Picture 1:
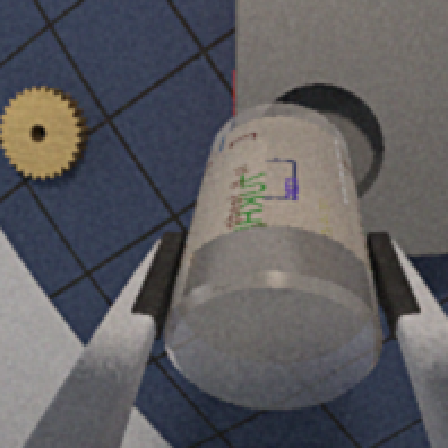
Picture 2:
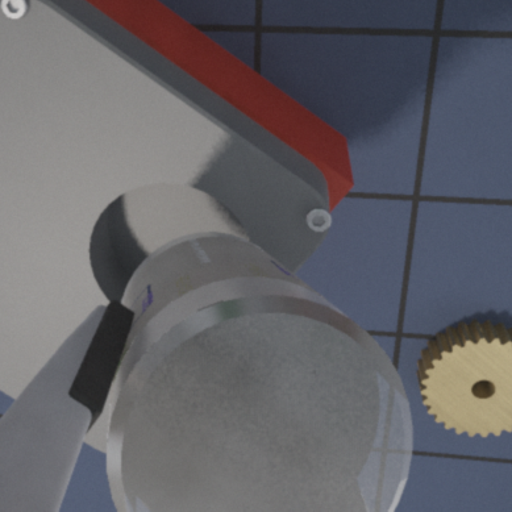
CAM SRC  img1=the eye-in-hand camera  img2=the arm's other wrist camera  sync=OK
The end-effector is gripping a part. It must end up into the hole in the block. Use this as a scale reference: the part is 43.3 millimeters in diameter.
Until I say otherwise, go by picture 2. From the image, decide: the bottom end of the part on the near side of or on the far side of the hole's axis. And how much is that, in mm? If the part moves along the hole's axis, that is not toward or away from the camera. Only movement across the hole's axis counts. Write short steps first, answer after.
Leading end at (207, 317), hole at (170, 261)
Gap along the axis ≈ 17.7 mm
Pushed straight in, it lands at (216, 281)
Its miss has a component of 5.1 px to the far side
Scale that way ≈ 3.19 px/mm
Offset = 5.1 / 3.19 = 1.6 mm
=> 1.6 mm to the far side
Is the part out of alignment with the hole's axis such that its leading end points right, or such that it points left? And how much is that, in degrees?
8° left
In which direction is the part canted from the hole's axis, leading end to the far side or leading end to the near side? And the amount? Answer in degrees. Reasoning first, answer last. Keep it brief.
Leading end at (207, 317)
50 mm back along its center line: (238, 387)
If it were straight, that would be at (168, 469)
The difference has a component of 82.2 px to the near side
At about 4.41 px/mm, that's 82.2 / 4.41 = 18.6 mm
Its rear end leans asin(18.6 / 50) = 22° that way, so its leading end points to the far side
=> 22° to the far side
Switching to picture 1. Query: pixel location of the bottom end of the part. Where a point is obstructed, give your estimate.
(279, 163)
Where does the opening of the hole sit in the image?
(319, 149)
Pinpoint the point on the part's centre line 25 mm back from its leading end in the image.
(278, 209)
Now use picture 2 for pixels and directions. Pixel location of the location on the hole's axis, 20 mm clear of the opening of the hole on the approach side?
(155, 299)
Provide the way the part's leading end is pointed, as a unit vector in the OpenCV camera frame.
[-0.13, -0.07, 0.99]
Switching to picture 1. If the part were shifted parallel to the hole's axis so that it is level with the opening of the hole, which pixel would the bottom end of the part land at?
(279, 157)
